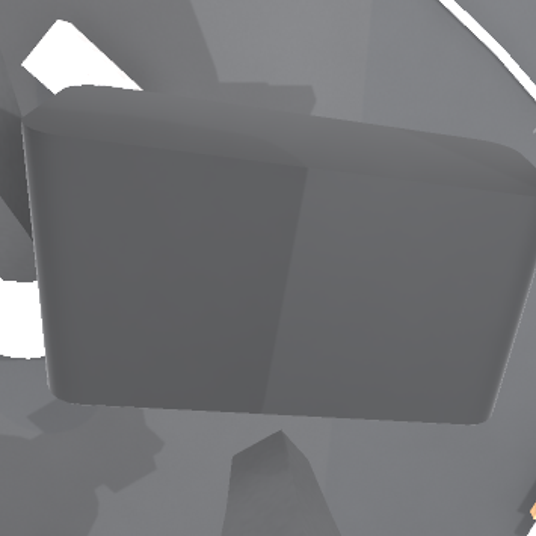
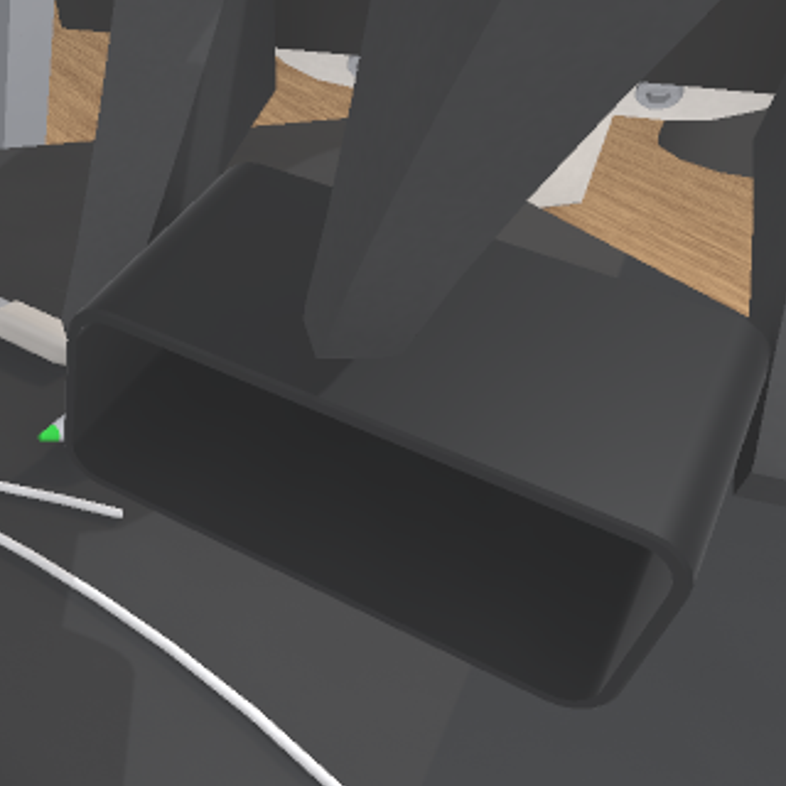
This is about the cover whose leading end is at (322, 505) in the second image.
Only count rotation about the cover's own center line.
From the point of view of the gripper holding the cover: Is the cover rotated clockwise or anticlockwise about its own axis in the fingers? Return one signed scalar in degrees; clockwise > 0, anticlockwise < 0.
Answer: -5
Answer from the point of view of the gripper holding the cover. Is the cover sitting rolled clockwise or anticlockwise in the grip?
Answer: Anticlockwise
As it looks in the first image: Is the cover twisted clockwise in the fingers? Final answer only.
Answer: No
